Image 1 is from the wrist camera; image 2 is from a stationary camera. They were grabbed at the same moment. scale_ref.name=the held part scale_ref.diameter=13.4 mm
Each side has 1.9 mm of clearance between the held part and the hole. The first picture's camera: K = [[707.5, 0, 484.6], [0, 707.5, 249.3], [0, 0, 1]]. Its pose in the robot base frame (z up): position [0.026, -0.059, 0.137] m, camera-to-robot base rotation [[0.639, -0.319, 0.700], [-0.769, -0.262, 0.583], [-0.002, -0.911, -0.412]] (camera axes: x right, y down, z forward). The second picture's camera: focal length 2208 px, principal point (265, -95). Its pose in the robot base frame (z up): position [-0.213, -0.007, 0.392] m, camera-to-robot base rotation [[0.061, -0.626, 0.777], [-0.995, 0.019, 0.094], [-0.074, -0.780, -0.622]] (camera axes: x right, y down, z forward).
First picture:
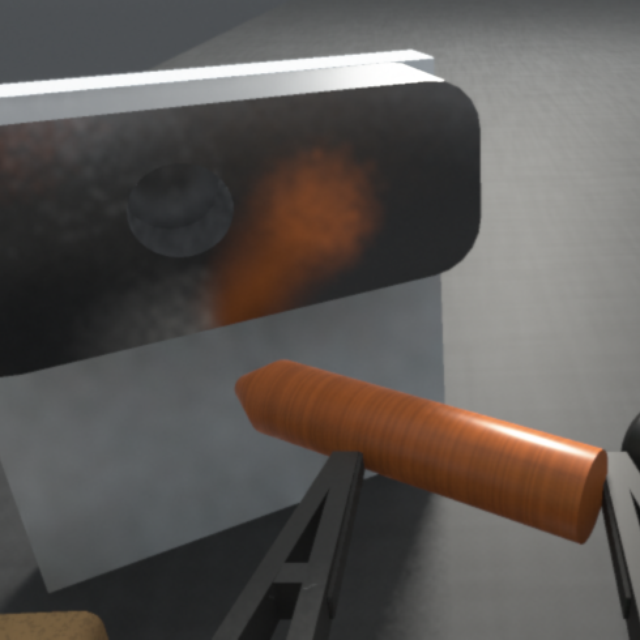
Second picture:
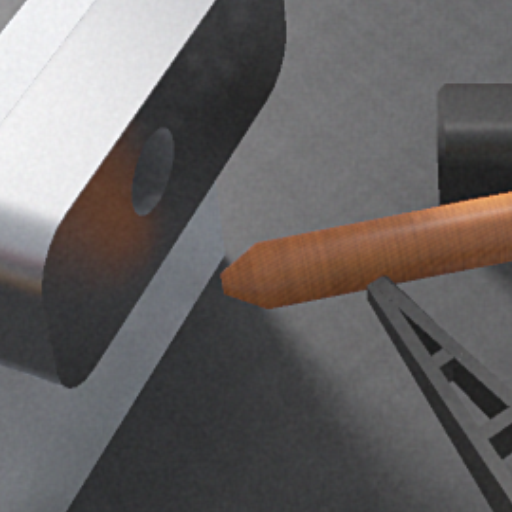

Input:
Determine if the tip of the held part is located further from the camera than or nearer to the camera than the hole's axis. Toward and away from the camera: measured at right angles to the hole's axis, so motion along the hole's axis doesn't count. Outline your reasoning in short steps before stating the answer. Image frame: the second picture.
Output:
The second picture: tip at (222, 283), hole at (153, 171)
The first picture: tip at (242, 385), hole at (181, 211)
Let g be the gap along the axis, d the offset away from the second picture's camera, and s the offset downward in the second picture
s ≈ 16.9 mm
In the second picture it looks 19.4 mm out along the axis: 0.92 g + 0.39 d - 0.01 s = 19.4
In the first picture it looks 33.4 mm out along the axis: 0.34 g + 0.84 d + 0.43 s = 33.4
Solving: g = 9.8 mm, d = 27.2 mm
Answer: further
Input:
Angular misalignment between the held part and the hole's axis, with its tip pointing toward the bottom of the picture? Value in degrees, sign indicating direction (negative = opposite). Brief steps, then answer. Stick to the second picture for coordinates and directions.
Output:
Tip at (222, 283)
50 mm back along its center line: (468, 235)
If it were straight, that would be at (458, 355)
The difference has a component of 119.0 px toward the top of the picture
At about 5.18 px/mm, that's 119.0 / 5.18 = 23.0 mm
Its tail end leans asin(23.0 / 50) = 27° that way, so its tip points toward the bottom of the picture
Answer: 27
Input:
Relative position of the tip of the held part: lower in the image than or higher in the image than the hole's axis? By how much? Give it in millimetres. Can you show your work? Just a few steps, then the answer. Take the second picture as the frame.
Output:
Tip at (222, 283), hole at (153, 171)
Gap along the axis ≈ 9.7 mm
Pushed straight in, it lands at (178, 270)
Its miss has a component of 87.6 px toward the bottom of the picture
Scale that way ≈ 5.18 px/mm
Offset = 87.6 / 5.18 = 16.9 mm
Answer: 16.9 mm lower
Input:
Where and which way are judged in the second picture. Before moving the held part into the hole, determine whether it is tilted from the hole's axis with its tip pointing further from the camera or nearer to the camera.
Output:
nearer
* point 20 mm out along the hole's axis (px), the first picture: (200, 253)
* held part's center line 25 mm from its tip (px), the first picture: (352, 420)
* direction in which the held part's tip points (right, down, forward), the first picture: [-0.89, -0.15, 0.43]
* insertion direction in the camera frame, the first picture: [-0.48, -0.36, 0.80]
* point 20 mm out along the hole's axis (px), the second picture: (247, 198)
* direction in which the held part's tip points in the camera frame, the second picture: [-0.98, 0.19, -0.05]
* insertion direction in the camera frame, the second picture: [-0.90, -0.21, 0.37]
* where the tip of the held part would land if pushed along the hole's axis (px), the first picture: (232, 360)
